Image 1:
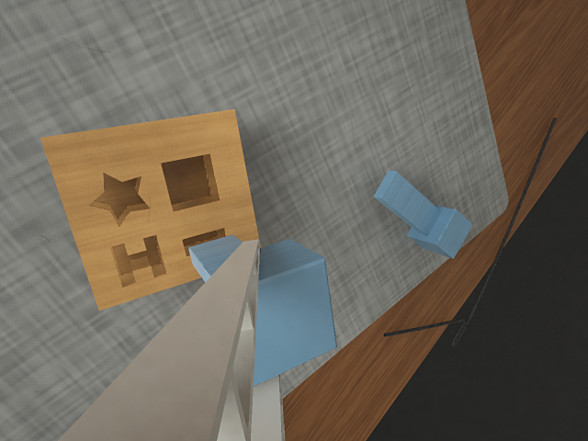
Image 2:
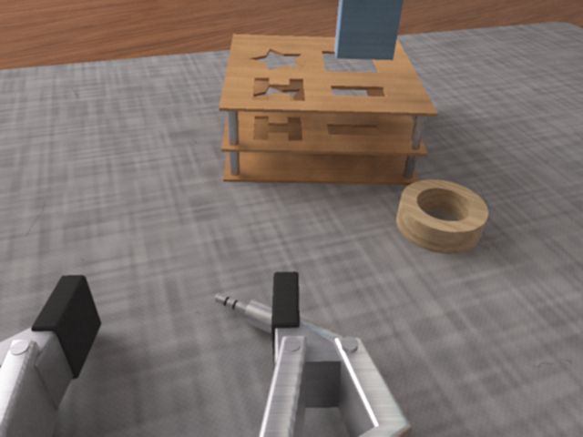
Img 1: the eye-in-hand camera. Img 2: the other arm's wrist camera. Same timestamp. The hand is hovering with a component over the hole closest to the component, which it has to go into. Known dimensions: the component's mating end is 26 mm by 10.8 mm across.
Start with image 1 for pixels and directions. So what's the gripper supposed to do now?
It's lined up and straight, so push it straight in.
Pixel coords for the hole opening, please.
x=205, y=241
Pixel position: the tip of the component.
x=213, y=249
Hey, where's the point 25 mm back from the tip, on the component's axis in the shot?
x=226, y=262
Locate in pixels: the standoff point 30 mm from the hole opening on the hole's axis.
x=219, y=255
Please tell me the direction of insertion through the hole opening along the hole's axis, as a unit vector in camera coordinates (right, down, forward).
[-0.45, -0.19, 0.87]
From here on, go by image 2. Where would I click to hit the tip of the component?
x=363, y=55
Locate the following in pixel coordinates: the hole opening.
x=358, y=90
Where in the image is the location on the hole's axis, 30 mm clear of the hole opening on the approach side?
x=367, y=27
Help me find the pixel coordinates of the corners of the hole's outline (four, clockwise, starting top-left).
x=330, y=85, x=383, y=86, x=387, y=96, x=332, y=95
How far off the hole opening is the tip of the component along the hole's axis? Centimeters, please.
1.77 cm
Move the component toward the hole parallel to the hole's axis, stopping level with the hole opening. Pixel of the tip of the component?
x=358, y=91
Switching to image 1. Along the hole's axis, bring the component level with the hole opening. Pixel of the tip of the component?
x=205, y=241
